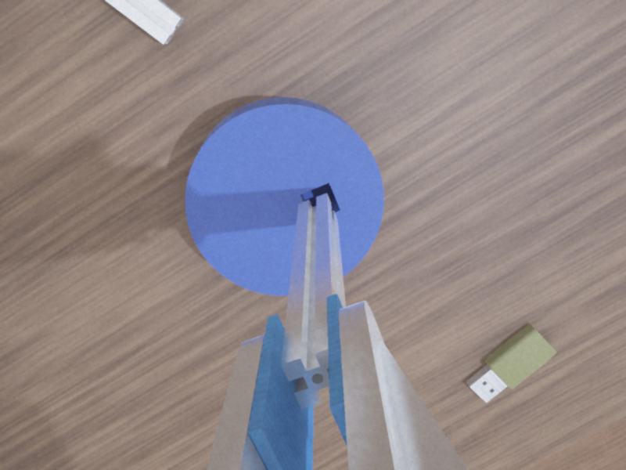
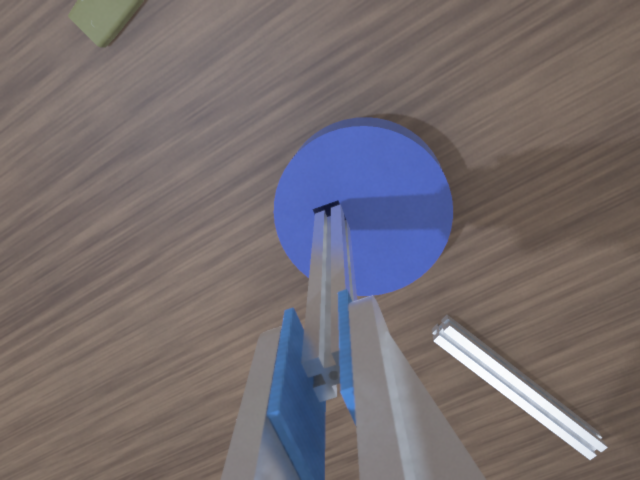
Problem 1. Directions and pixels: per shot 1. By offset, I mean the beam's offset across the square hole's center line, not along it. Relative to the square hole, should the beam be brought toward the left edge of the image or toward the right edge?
It should be brought toward the right edge.

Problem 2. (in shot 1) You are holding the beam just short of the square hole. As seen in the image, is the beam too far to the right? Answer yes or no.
No

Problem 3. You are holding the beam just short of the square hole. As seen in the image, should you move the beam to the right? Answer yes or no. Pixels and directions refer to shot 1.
Yes

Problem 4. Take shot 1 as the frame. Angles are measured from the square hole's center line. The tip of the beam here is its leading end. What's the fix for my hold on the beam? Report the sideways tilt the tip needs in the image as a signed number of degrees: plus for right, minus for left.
-5°

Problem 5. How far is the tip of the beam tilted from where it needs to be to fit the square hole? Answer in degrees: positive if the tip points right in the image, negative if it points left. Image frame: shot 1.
+5°

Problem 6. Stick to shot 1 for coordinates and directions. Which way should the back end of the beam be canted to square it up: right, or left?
It should be canted right.
